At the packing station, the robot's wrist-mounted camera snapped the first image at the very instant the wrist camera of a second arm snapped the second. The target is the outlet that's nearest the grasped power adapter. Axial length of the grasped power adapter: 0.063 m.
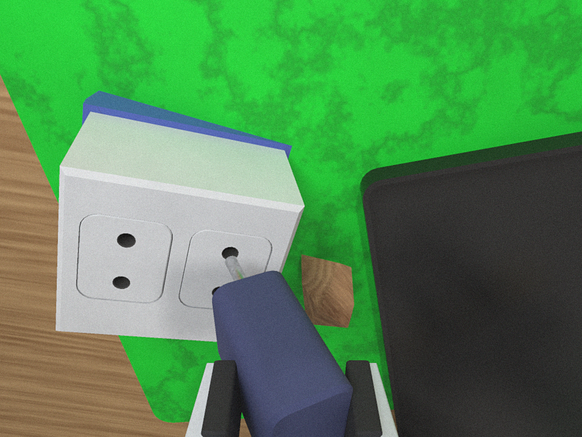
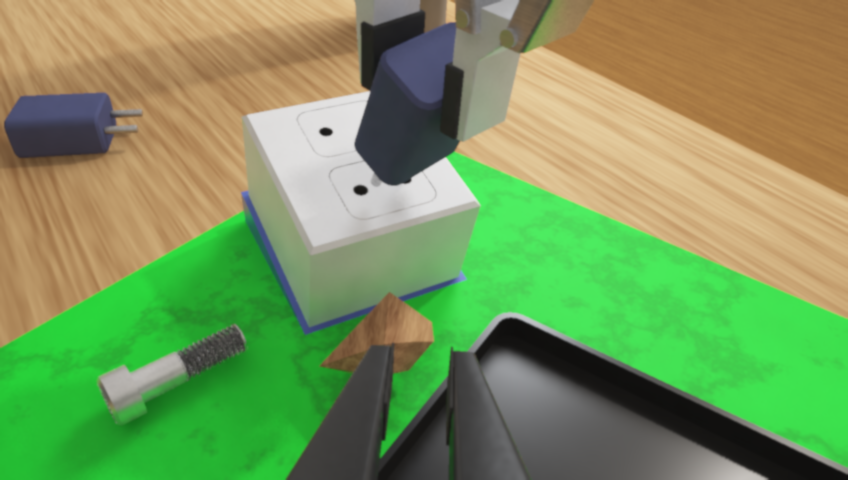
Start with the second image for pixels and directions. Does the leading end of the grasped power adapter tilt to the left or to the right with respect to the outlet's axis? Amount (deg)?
Left, 9 degrees
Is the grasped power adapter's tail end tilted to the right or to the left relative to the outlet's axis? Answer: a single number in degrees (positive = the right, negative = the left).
+9
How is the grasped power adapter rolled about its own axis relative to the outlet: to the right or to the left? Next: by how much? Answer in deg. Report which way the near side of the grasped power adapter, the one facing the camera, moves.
Right, 16 degrees
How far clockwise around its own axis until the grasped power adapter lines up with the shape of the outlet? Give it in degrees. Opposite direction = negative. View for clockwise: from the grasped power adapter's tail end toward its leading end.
+16
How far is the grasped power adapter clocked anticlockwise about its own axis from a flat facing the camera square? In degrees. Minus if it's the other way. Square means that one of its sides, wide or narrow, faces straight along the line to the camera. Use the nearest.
-31
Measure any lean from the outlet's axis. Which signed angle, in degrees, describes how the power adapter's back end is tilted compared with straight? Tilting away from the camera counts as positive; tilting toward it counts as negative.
-13°
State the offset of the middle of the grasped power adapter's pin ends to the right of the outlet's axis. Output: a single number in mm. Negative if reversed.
+3.8
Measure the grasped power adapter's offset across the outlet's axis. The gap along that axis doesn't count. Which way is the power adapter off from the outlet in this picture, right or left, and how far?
Right, 3.8 mm
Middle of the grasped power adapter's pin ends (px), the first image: (231, 279)
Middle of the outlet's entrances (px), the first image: (224, 273)
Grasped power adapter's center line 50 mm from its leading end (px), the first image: (289, 396)
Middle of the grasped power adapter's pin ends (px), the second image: (394, 171)
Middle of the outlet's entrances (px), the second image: (382, 184)
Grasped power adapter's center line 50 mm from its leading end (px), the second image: (431, 88)
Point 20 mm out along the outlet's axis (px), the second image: (388, 146)
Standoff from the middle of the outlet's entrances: 7.3 mm
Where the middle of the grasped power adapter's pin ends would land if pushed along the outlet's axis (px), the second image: (392, 184)
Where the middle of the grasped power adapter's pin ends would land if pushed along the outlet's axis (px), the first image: (230, 266)
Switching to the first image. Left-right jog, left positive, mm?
2.4 mm
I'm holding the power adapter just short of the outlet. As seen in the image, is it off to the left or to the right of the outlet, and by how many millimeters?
To the right, 2.4 mm
